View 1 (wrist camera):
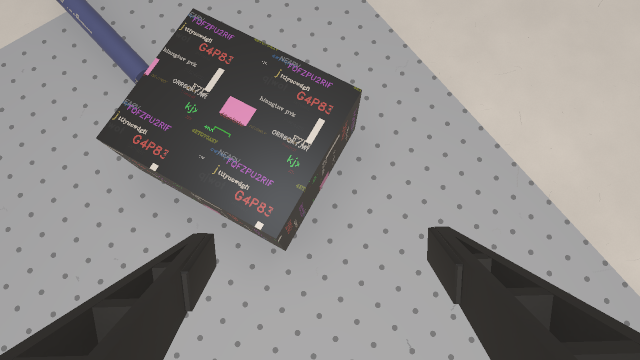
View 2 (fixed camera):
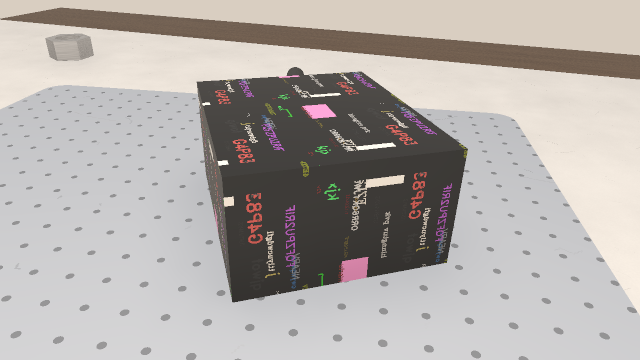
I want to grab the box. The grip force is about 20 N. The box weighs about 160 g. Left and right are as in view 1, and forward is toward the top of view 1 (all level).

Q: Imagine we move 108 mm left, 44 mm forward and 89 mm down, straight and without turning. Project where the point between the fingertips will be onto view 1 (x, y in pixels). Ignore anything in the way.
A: (133, 188)

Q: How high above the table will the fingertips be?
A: 40 mm

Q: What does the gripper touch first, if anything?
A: The box
